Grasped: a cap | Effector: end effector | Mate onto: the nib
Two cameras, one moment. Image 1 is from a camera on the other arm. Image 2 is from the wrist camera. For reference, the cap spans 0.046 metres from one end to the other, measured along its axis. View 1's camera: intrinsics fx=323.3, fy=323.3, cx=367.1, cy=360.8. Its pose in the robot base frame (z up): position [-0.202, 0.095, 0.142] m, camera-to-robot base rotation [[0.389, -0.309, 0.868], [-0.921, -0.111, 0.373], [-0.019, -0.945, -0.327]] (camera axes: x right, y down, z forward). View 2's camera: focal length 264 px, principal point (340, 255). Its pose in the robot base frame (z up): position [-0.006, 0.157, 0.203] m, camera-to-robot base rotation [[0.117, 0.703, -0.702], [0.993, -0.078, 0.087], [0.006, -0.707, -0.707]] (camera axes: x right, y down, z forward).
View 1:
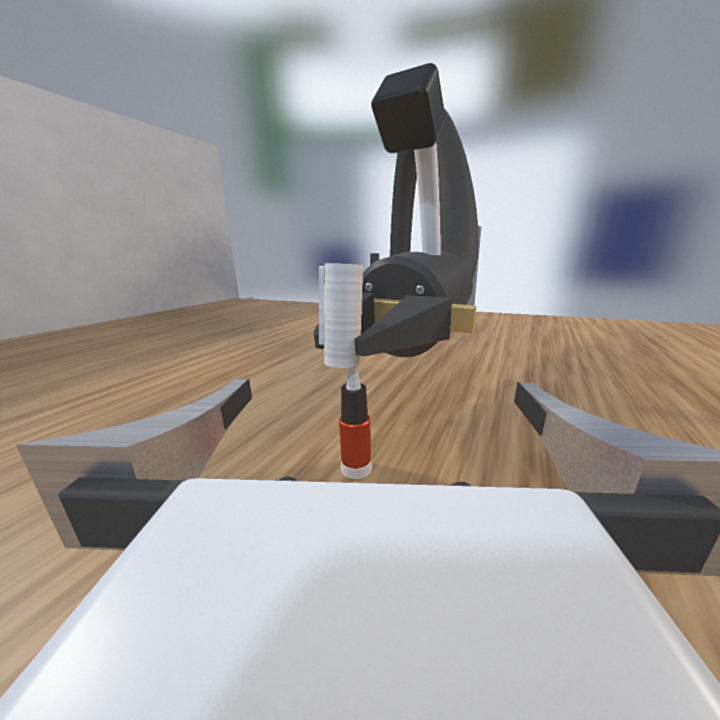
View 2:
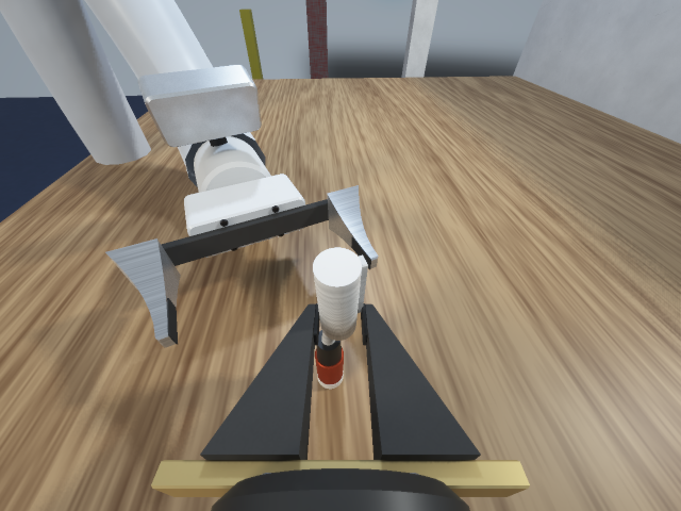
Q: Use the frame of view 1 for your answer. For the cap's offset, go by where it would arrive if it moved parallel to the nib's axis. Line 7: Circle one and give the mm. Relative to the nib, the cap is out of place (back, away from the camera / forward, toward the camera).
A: Back, away from the camera, 1.6 mm
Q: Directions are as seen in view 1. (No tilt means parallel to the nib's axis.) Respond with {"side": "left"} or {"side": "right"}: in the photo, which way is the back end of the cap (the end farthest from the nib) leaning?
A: {"side": "right"}
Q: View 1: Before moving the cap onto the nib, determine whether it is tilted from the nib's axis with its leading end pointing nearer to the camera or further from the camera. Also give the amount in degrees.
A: 4.3° nearer
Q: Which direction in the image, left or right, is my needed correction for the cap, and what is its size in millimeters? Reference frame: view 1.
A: Right, 5.1 mm
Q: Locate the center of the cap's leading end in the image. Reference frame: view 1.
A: (342, 363)
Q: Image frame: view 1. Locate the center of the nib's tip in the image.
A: (352, 366)
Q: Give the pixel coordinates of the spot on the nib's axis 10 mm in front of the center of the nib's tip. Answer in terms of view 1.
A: (352, 346)
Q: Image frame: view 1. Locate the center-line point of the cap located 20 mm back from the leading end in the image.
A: (342, 322)
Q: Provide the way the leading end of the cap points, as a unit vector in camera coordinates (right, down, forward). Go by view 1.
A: [-0.04, 0.97, 0.25]
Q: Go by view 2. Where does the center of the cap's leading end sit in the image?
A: (338, 323)
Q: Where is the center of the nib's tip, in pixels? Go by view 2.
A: (327, 327)
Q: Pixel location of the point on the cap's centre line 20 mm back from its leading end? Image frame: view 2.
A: (338, 303)
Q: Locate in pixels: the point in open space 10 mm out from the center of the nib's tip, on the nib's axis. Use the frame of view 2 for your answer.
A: (327, 316)
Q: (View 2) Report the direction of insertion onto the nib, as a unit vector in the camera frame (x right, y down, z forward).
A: [-0.01, 0.71, 0.71]
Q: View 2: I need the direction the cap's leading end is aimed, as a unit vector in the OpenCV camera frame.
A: [0.00, 0.64, 0.77]
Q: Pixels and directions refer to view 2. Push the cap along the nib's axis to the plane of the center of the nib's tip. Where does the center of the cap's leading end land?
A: (338, 324)
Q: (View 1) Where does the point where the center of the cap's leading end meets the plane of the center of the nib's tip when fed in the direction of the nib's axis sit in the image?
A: (342, 365)
